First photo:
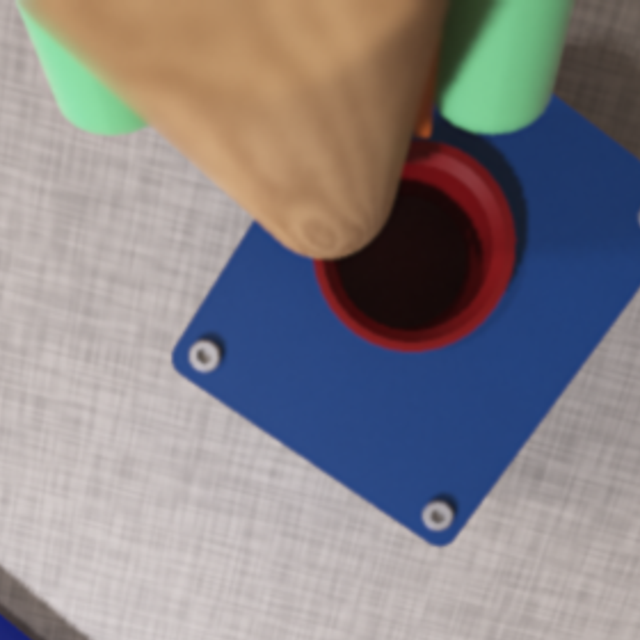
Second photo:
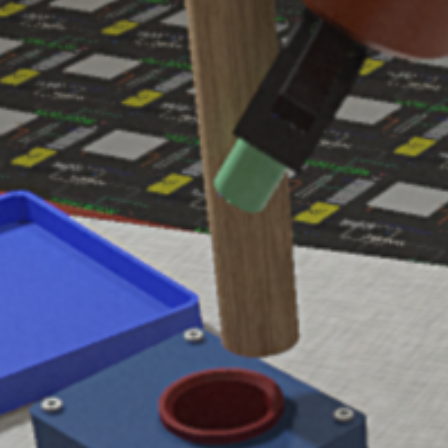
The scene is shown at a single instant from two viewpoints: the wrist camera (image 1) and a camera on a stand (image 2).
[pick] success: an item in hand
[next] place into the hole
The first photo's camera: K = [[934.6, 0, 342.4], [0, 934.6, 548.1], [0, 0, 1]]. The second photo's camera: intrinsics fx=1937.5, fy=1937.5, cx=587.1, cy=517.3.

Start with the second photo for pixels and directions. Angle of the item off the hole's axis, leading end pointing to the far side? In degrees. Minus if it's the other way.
0
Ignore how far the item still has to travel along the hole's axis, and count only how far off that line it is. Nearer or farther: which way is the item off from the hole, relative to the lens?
Farther
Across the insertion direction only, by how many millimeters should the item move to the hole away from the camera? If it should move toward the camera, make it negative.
-11.4 mm
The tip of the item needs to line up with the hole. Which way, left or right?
left
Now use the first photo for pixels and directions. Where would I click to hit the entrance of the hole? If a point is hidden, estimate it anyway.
(413, 248)
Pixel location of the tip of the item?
(324, 185)
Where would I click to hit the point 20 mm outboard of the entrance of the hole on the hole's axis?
(420, 239)
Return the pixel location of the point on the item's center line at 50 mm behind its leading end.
(305, 119)
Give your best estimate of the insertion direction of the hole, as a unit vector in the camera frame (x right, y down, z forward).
[0.02, -0.24, 0.97]
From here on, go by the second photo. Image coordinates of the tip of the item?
(260, 337)
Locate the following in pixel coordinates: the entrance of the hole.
(221, 400)
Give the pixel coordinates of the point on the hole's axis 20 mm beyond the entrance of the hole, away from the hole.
(214, 338)
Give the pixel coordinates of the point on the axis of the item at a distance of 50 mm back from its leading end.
(246, 174)
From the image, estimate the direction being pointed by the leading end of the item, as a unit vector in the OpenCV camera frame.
[-0.02, 0.81, 0.59]
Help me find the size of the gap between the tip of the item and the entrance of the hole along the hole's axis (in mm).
12.3 mm
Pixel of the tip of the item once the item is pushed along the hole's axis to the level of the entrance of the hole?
(264, 375)
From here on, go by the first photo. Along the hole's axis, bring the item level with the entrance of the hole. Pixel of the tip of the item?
(327, 195)
